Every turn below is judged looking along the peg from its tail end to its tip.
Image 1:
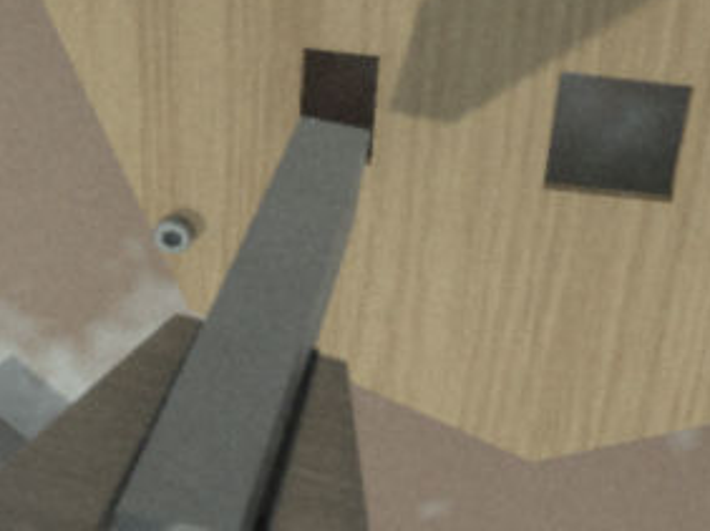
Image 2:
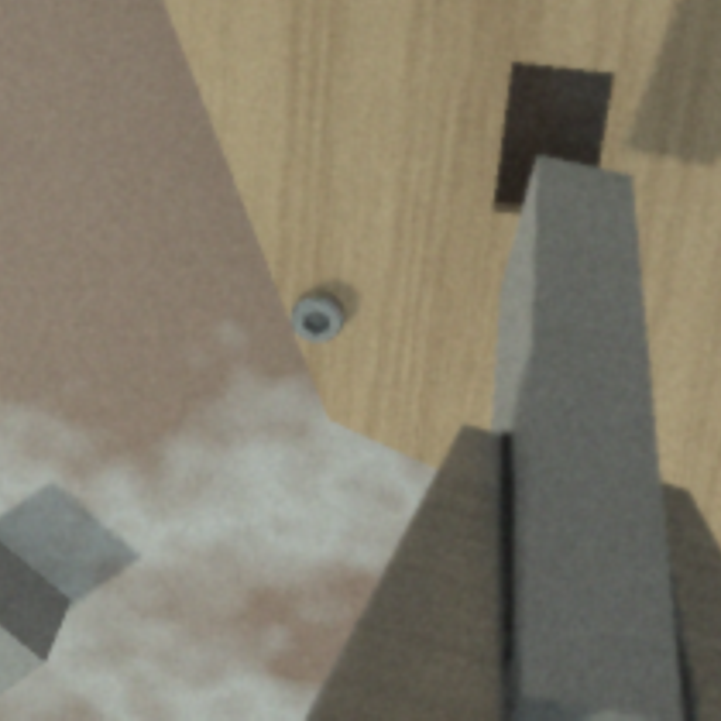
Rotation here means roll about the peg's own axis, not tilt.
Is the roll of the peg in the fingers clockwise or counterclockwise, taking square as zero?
Counterclockwise
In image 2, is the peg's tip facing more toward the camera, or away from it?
Away
